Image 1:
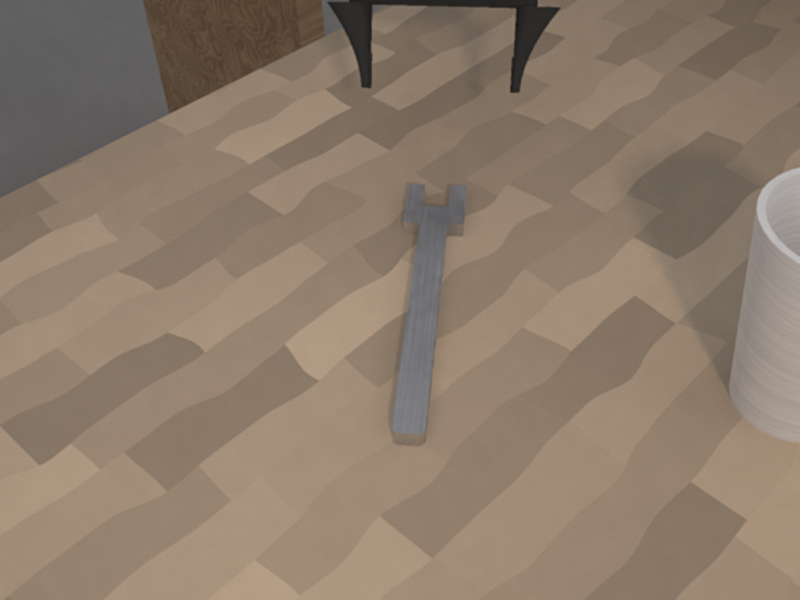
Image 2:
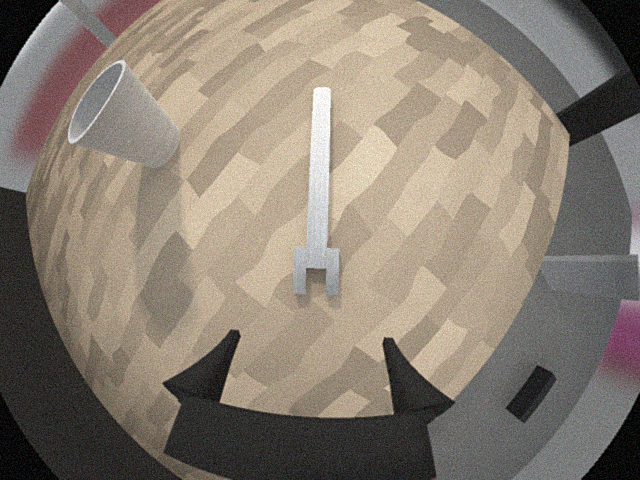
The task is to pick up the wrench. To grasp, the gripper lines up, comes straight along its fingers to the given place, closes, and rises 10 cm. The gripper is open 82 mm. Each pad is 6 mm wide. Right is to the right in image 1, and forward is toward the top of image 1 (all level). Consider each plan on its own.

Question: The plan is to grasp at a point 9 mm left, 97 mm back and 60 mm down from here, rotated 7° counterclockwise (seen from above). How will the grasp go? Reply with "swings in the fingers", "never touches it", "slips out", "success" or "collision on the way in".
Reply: success

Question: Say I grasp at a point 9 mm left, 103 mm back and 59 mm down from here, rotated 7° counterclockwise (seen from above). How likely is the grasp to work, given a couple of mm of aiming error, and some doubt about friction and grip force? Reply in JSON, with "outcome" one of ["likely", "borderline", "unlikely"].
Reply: {"outcome": "likely"}

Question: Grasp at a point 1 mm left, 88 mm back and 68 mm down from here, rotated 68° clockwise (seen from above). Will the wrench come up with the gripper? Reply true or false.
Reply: false

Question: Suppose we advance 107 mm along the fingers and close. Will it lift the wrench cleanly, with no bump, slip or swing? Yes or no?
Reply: No

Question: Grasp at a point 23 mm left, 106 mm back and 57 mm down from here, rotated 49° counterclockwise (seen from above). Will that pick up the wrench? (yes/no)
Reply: no

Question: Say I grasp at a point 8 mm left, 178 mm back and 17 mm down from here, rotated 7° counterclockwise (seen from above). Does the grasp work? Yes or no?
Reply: No

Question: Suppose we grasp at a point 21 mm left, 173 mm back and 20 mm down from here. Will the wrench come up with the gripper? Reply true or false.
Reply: false

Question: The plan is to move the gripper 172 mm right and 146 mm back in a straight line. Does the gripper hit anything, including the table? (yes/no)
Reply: no

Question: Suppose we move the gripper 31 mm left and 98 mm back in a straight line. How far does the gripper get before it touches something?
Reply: All the way

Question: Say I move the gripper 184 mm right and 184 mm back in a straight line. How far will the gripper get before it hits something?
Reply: About 203 mm

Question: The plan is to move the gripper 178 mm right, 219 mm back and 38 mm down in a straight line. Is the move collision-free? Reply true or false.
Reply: false
